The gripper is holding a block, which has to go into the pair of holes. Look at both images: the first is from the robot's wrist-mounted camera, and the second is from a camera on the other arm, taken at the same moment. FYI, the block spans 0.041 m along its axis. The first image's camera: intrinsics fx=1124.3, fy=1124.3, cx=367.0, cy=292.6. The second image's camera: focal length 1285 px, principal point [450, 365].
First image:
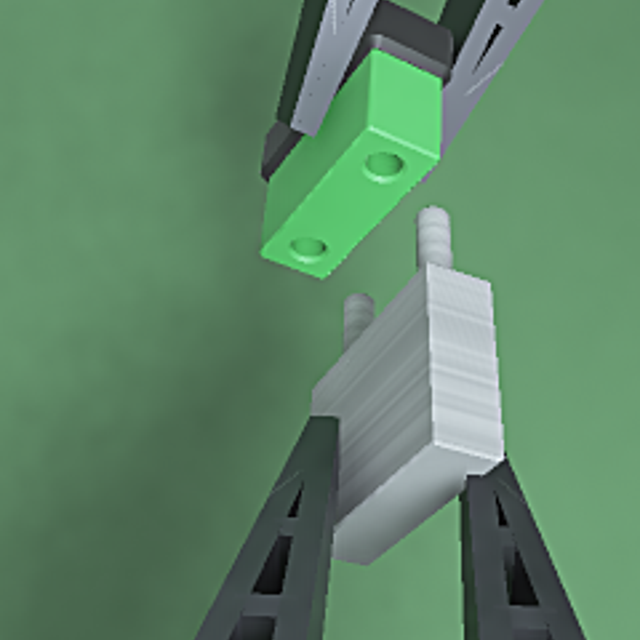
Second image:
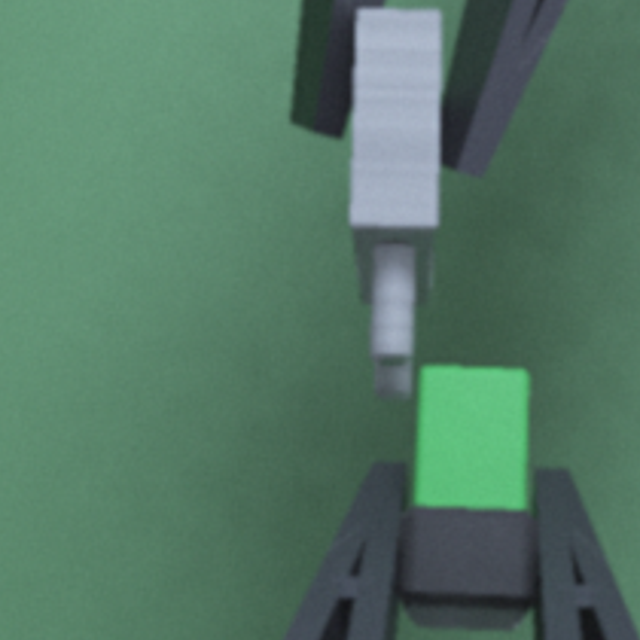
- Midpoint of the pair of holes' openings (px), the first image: [344, 211]
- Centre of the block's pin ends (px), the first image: [393, 259]
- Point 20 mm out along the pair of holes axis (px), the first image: [334, 326]
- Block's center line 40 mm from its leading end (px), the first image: [397, 504]
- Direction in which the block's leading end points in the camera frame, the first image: [0.00, -0.80, 0.60]
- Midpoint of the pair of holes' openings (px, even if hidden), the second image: [473, 405]
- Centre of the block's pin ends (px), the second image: [392, 382]
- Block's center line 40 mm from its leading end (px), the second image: [399, 79]
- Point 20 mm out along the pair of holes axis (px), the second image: [478, 249]
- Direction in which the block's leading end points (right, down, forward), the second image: [-0.02, 0.98, -0.21]
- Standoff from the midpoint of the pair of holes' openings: 3.1 mm
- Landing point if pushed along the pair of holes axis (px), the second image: [390, 406]
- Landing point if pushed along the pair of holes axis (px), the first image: [394, 242]

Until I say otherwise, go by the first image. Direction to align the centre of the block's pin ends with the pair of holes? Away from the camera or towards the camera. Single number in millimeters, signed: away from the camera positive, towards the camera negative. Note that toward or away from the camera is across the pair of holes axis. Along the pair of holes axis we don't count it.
-6.9

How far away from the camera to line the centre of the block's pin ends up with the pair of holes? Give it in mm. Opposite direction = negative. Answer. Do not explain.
-6.9

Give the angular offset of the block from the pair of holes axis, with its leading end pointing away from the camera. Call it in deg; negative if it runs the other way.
2

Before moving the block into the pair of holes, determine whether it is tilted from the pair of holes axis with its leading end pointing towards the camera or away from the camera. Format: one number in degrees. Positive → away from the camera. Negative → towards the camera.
2

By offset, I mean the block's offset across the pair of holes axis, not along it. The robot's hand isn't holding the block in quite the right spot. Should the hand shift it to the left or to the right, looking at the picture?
It should shift it to the left.

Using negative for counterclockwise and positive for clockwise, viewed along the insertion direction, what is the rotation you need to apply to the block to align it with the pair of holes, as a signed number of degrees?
+3°

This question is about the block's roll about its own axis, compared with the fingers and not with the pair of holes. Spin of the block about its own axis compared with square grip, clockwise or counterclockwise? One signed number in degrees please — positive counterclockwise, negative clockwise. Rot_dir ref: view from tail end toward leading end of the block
-28

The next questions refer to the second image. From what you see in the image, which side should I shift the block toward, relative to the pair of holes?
The right
